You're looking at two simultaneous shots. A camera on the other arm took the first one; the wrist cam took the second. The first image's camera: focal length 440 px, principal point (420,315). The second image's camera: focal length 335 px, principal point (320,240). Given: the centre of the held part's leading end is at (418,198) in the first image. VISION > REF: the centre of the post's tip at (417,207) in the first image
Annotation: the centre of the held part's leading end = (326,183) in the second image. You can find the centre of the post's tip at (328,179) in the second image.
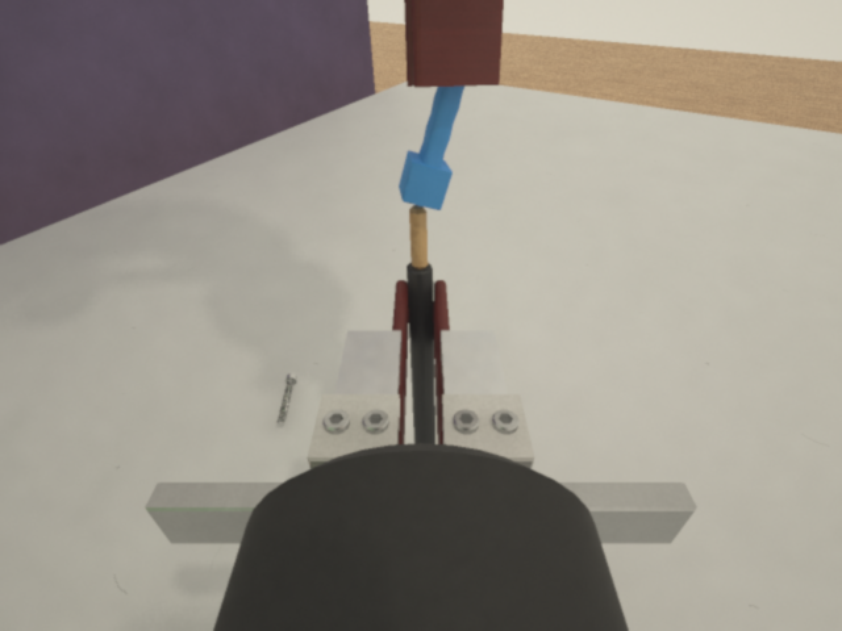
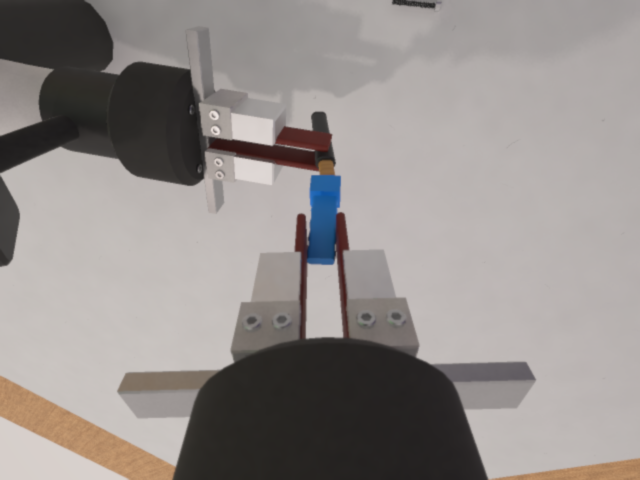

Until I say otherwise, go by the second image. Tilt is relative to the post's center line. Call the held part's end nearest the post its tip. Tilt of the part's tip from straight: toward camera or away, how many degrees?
Toward, 16°

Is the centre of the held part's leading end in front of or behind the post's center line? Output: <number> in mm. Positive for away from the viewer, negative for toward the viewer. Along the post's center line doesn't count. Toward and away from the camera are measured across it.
0.1
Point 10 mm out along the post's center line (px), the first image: (416,171)
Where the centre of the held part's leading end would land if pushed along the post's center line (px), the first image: (419,207)
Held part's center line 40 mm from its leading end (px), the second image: (321,251)

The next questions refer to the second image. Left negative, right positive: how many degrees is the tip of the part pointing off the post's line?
8°
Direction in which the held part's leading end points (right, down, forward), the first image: [-0.27, 0.83, 0.49]
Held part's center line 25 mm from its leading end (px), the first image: (444,107)
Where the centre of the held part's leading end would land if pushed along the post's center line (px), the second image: (325,180)
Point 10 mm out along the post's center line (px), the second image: (329,189)
